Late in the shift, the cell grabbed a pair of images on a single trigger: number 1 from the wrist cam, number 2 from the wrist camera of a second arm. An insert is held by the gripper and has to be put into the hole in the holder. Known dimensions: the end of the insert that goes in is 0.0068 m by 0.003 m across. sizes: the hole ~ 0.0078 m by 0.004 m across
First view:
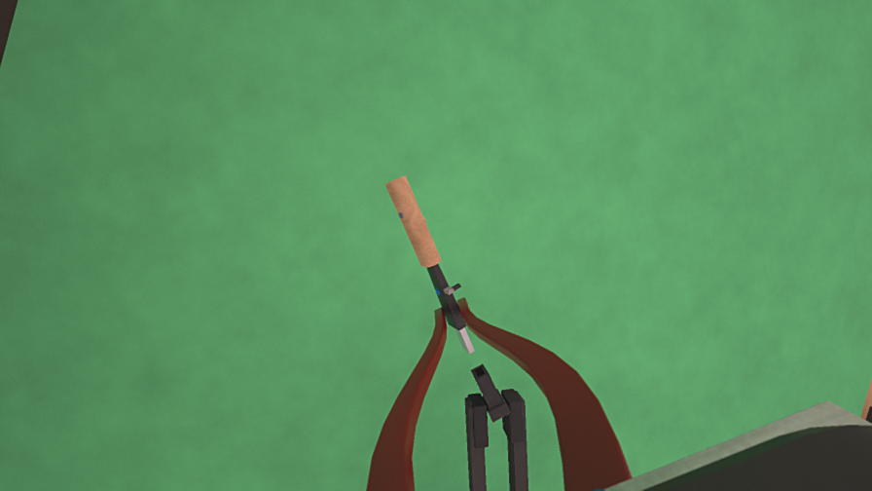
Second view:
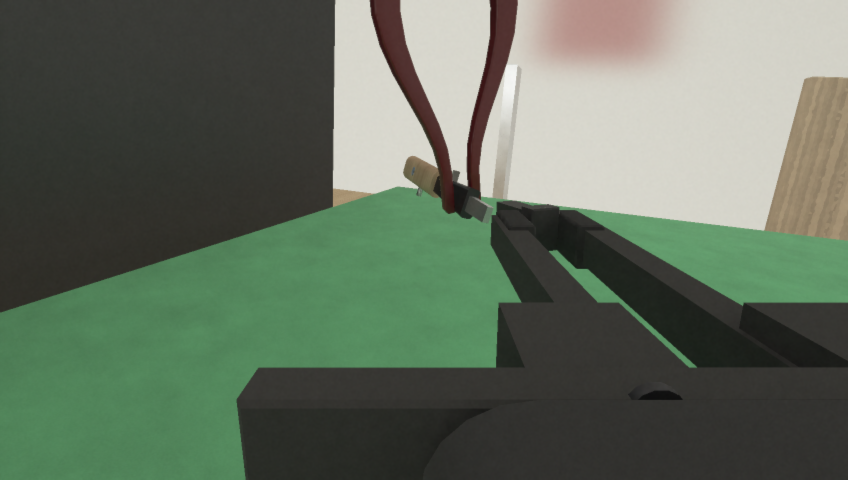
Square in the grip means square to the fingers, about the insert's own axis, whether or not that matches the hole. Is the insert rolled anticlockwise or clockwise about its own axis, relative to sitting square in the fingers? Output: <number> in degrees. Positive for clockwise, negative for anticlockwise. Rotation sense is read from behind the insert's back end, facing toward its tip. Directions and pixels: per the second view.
-24
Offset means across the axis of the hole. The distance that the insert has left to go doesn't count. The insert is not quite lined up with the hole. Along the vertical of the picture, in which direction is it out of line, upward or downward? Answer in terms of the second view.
Downward
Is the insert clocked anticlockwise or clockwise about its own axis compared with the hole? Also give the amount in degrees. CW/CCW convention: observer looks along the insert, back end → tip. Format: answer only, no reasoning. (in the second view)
16° anticlockwise
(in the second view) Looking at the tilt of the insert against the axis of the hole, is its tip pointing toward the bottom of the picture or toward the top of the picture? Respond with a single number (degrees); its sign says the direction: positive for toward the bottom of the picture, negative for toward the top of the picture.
6
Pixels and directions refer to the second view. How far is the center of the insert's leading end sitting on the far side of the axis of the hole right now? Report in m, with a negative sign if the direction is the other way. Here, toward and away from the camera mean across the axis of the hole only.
0.0007
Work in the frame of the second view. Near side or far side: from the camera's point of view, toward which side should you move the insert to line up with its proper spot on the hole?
Near side
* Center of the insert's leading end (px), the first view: (469, 350)
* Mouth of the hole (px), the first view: (479, 371)
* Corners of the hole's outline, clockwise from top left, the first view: (474, 370), (480, 366), (484, 373), (478, 377)
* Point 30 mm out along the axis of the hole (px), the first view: (455, 322)
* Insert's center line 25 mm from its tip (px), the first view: (451, 309)
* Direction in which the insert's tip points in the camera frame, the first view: [0.38, 0.90, 0.21]
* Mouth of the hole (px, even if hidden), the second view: (504, 216)
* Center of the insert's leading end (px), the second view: (488, 215)
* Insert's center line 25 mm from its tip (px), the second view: (461, 198)
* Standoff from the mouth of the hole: 0.0123 m
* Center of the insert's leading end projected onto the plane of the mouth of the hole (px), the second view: (504, 221)
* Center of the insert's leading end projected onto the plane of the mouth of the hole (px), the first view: (478, 370)
